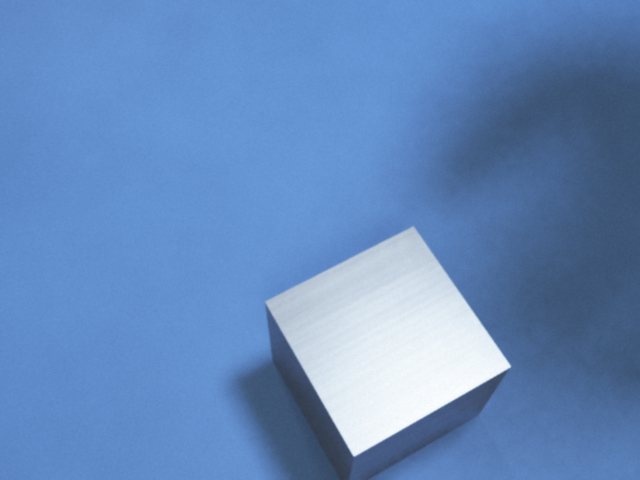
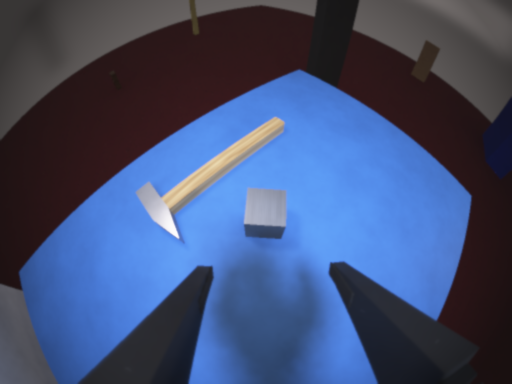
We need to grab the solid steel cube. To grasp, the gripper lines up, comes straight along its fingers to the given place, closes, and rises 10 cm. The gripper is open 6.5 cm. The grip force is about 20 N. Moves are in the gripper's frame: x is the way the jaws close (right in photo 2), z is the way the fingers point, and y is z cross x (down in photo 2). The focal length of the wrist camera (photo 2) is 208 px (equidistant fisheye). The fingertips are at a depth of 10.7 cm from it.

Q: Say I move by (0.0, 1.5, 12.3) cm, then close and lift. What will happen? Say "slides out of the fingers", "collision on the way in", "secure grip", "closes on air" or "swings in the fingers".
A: secure grip
